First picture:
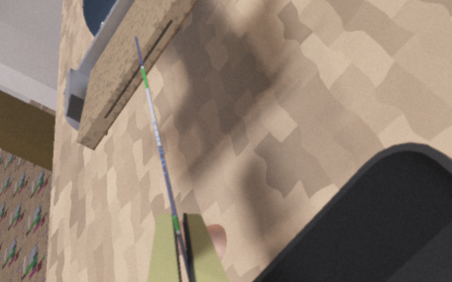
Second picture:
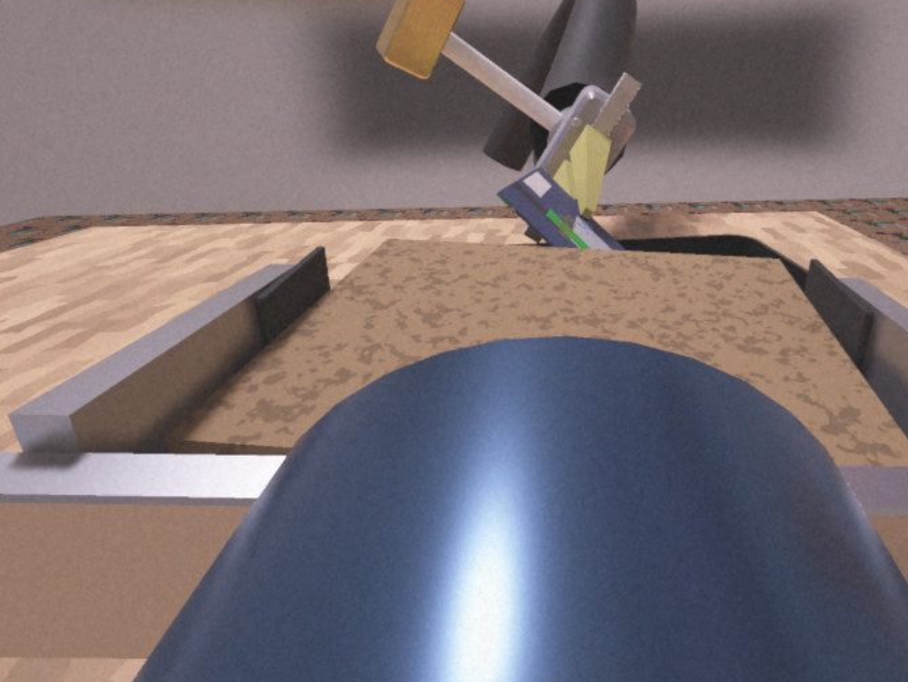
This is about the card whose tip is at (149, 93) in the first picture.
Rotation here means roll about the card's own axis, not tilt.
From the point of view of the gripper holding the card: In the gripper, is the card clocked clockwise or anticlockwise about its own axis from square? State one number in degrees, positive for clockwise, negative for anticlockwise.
-11
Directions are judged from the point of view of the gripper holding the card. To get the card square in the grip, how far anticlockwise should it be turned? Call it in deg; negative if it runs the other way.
-11
